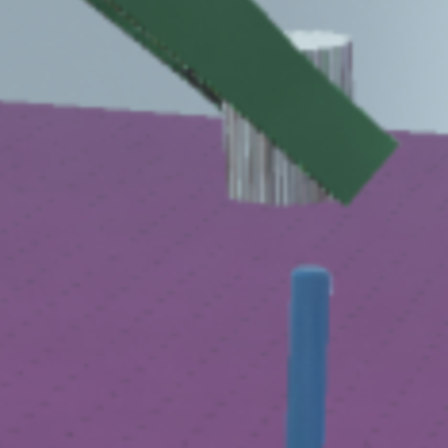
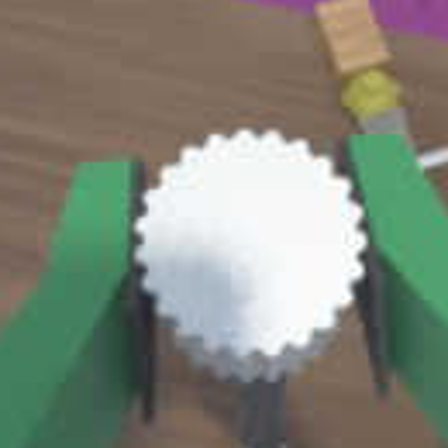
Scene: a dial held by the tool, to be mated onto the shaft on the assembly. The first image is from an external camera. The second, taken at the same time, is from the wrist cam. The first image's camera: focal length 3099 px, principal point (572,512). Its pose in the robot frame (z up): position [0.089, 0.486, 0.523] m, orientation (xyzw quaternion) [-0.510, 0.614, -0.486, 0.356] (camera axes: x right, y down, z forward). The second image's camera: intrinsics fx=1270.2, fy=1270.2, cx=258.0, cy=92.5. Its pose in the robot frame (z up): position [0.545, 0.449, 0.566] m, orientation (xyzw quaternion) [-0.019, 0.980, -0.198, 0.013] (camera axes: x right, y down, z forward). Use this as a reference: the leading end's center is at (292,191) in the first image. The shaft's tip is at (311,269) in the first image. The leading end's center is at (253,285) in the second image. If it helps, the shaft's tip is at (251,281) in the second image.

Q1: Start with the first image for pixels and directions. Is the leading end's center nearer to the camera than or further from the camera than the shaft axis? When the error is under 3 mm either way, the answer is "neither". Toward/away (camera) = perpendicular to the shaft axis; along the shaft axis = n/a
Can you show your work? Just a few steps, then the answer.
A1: The first image: leading end at (292,191), shaft at (311,269)
The second image: leading end at (253,285), shaft at (251,281)
Let g be the gap along the axis, d the offset away from the first image's camera, and s the offset to the right in the first image
s ≈ -3.3 mm
In the first image it looks 11.6 mm out along the axis: 0.98 g + 0.2 d = 11.6
In the second image it looks 0.2 mm across the axis (right is positive): -0.96 d + 0.28 s = 0.2
Solving: g = 12.1 mm, d = -1.2 mm
Final answer: neither
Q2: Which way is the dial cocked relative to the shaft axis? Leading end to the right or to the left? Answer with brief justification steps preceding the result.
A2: Leading end at (292,191)
10 mm back along its center line: (289,125)
If it were straight, that would be at (294,125)
The difference has a component of 5.2 px to the left
At about 6.69 px/mm, that's 5.2 / 6.69 = 0.8 mm
Its back end leans asin(0.8 / 10) = 5° that way, so its leading end points to the right
Final answer: Right
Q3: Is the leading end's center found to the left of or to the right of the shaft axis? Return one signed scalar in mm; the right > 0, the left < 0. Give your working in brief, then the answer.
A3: Leading end at (292,191), shaft at (311,269)
Gap along the axis ≈ 12.0 mm
Pushed straight on, it lands at (289,269)
Its miss has a component of 21.5 px to the left
Scale that way ≈ 6.59 px/mm
Offset = 21.5 / 6.59 = 3.3 mm
Final answer: -3.3
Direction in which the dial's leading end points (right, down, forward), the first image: [0.02, 0.95, 0.31]
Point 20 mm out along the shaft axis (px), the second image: (246,230)
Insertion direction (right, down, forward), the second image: [0.02, 0.39, 0.92]
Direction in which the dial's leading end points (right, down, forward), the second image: [0.01, 0.31, 0.95]
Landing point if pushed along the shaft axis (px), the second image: (255,312)
